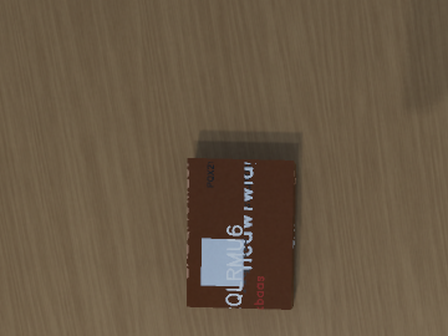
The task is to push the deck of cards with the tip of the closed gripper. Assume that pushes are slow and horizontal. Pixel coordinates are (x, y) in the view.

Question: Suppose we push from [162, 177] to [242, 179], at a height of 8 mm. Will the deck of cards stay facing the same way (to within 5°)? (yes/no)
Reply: no
